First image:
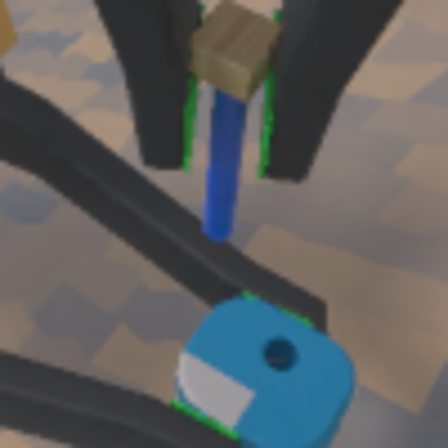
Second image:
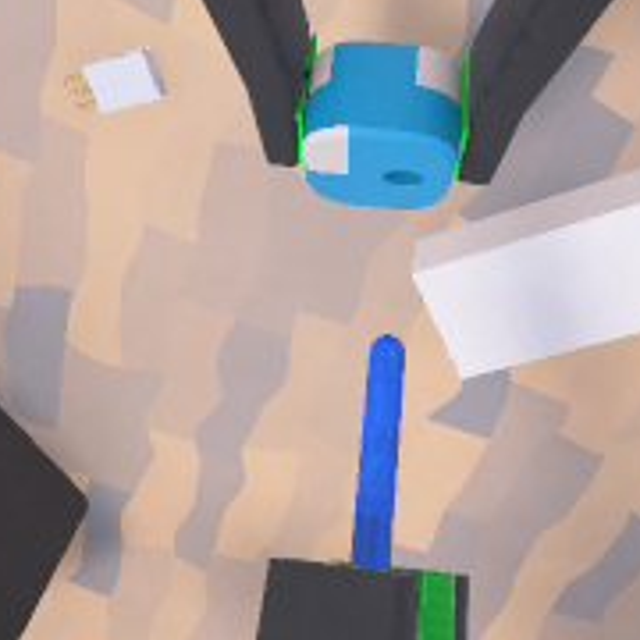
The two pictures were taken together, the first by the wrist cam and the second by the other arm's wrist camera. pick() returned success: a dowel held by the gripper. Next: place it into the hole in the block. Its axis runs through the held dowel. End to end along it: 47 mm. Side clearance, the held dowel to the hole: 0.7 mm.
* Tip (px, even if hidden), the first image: [217, 233]
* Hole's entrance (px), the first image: [281, 353]
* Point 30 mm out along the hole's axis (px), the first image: [301, 272]
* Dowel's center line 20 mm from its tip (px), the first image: [224, 161]
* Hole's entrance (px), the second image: [403, 180]
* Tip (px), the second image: [388, 335]
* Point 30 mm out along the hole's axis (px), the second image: [388, 363]
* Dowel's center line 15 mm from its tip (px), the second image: [379, 452]
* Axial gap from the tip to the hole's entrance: 29.1 mm
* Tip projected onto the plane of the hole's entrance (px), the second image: [405, 140]
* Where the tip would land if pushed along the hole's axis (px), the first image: [209, 315]
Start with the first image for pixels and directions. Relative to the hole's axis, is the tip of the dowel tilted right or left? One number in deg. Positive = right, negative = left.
0
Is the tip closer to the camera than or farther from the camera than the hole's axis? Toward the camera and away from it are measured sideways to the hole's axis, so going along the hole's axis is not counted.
Farther
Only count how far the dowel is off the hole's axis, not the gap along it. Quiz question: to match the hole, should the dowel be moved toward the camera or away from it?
Toward it
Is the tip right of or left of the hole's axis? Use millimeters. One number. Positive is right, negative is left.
-13.8
